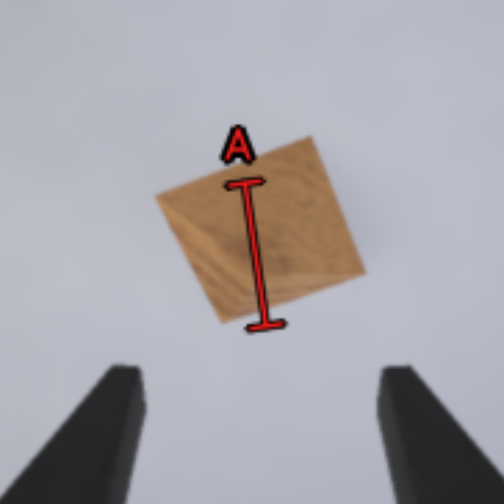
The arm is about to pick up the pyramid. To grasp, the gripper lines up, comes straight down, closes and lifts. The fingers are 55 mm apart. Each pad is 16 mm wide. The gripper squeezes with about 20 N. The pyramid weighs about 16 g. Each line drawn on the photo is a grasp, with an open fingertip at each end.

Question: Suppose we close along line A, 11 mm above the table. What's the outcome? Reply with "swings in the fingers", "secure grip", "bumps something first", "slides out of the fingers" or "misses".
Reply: slides out of the fingers
